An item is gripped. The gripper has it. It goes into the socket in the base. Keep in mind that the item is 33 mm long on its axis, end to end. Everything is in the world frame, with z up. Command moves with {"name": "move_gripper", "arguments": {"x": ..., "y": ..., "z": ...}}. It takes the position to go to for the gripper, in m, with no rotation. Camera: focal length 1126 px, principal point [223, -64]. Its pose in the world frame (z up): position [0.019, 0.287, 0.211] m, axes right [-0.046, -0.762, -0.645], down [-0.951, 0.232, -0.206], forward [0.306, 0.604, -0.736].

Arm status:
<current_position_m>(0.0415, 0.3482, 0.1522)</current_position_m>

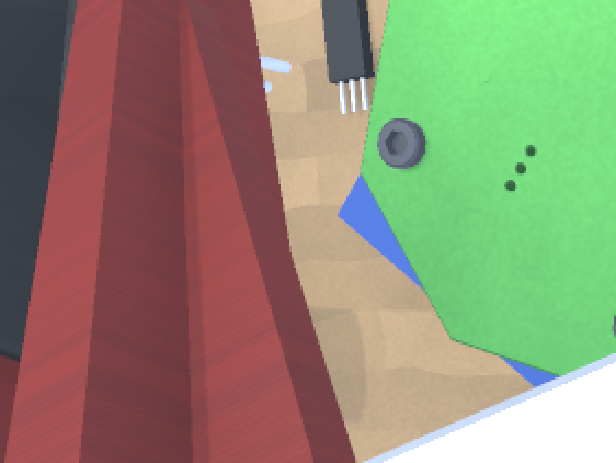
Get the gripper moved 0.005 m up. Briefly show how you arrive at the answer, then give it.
Now at (0.0415, 0.3482, 0.1522)
Move by (0.0000, 0.0000, 0.0050)
x: 0.0415 + 0.0000 = 0.0415
y: 0.3482 + 0.0000 = 0.3482
z: 0.1522 + 0.0050 = 0.1572
Answer: {"name": "move_gripper", "arguments": {"x": 0.0415, "y": 0.3482, "z": 0.1572}}
